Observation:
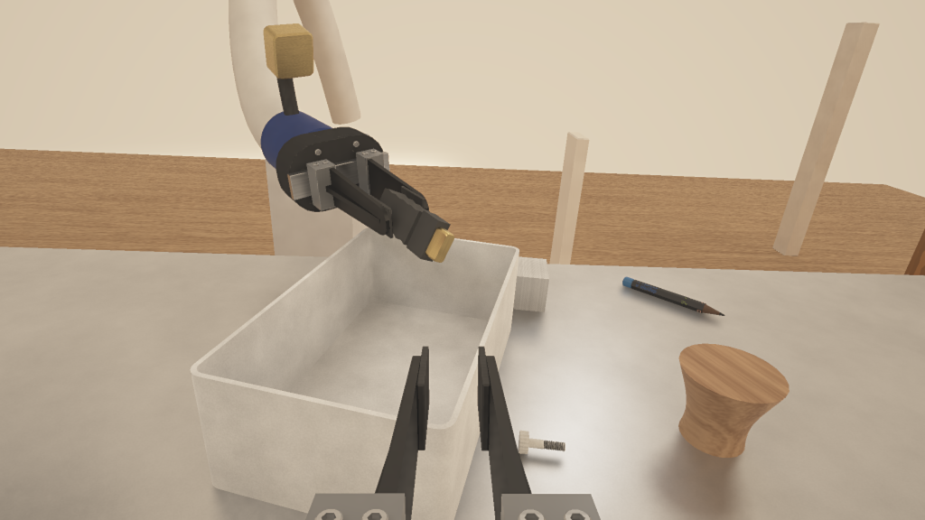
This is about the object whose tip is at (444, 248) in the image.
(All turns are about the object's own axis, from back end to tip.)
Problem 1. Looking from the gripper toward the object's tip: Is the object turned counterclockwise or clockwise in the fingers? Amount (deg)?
31° counterclockwise
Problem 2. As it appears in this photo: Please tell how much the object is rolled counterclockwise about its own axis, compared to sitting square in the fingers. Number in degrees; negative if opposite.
-31
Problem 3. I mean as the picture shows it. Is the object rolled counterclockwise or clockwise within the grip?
Clockwise
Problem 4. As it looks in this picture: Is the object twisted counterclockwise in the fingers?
No
